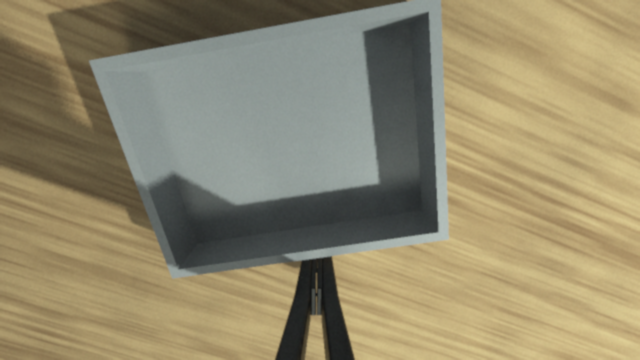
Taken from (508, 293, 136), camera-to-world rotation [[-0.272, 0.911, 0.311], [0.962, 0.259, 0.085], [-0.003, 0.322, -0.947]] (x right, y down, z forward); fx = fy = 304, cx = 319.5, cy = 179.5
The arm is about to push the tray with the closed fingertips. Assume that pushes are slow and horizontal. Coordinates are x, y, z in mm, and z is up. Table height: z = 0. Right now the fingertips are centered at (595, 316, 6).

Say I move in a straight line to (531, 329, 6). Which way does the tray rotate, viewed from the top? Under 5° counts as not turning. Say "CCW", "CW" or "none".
CCW
